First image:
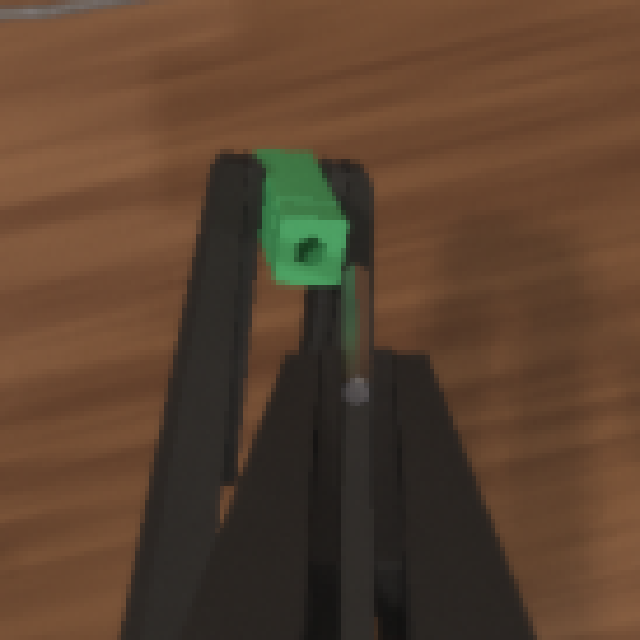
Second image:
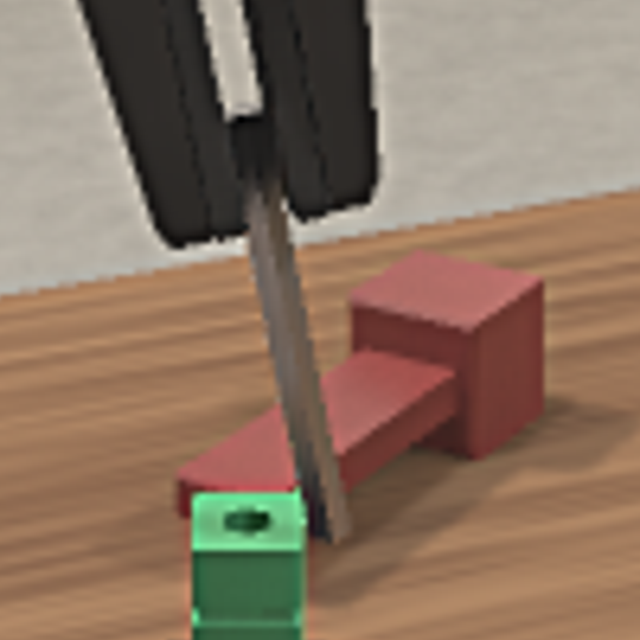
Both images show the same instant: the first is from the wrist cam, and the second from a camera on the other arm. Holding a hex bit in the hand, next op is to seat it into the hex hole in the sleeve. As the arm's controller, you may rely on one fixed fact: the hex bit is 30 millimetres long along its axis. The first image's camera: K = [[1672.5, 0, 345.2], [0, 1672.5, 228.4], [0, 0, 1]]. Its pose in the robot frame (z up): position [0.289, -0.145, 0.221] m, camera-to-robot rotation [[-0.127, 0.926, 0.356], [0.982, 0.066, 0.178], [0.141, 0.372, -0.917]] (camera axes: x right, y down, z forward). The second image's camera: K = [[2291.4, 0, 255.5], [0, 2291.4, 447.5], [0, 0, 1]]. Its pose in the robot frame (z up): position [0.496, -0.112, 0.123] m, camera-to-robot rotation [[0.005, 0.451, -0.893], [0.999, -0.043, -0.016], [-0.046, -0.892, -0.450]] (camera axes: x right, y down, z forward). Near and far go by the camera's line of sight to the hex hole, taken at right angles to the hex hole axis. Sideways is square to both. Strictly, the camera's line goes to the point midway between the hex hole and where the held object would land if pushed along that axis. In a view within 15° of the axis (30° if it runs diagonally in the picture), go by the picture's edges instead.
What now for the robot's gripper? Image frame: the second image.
Tilt the hex bit's rear end 11° to the right, pivoting on its tip. Turn it 8° clockwise, as seen from its rear end. Shift the hex bit 6 mm to the left and 2 mm away from the viewer. Then slide it straight in.
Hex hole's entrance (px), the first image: [310, 251]
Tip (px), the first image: [356, 276]
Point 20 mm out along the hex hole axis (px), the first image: [343, 327]
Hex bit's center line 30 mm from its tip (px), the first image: [356, 391]
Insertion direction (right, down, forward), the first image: [-0.18, -0.37, 0.91]
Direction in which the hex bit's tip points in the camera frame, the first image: [0.00, -0.35, 0.94]
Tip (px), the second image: [329, 534]
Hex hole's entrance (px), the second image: [247, 521]
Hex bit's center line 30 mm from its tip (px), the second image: [242, 113]
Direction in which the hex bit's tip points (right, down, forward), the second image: [0.19, 0.88, 0.43]
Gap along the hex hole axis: 0 mm
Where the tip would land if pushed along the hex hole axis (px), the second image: [329, 539]
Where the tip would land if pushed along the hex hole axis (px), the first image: [355, 274]
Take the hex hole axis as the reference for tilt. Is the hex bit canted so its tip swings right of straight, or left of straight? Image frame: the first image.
Right
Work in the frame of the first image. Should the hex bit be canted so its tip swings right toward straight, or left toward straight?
Left
